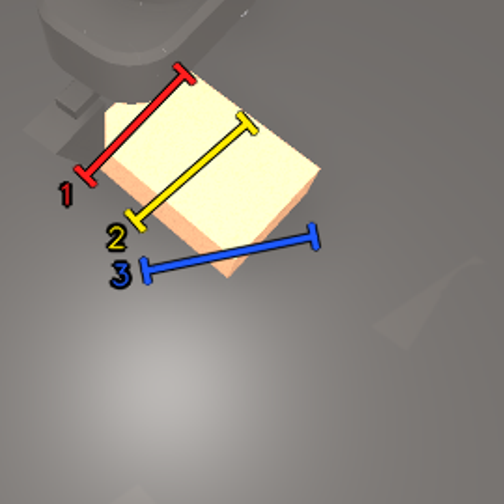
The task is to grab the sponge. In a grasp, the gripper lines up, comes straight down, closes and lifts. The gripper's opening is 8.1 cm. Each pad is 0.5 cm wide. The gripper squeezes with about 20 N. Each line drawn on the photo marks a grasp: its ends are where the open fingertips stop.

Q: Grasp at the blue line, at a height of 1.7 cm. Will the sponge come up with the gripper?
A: No.
